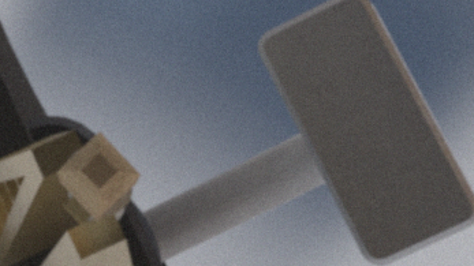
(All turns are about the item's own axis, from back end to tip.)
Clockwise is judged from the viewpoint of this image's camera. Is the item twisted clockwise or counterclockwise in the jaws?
Counterclockwise
